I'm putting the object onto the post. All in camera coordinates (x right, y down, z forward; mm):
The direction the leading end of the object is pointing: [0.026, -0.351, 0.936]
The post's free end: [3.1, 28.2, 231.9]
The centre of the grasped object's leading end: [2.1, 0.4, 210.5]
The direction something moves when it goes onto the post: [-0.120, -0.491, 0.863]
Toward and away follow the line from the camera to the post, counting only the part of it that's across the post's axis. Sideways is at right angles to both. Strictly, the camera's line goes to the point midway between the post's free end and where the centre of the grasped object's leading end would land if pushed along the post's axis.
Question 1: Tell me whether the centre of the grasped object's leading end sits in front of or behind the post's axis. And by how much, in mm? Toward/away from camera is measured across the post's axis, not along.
In front, 34.3 mm
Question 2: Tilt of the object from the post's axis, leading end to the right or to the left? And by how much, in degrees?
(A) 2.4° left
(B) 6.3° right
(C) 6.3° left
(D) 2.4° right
B
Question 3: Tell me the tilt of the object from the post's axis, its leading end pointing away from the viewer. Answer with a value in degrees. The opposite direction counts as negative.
10.7
